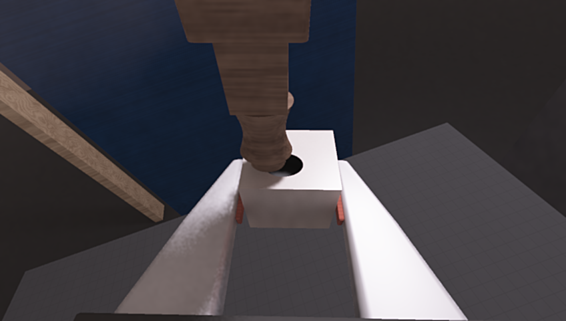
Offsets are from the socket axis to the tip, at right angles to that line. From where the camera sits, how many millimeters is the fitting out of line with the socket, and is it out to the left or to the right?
6.1 mm, to the left

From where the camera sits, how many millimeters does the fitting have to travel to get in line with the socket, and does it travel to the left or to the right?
6.1 mm, to the right

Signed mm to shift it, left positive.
-6.1 mm

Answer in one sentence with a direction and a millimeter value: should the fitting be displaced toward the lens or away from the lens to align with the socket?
It should be displaced 1.3 mm toward the lens.
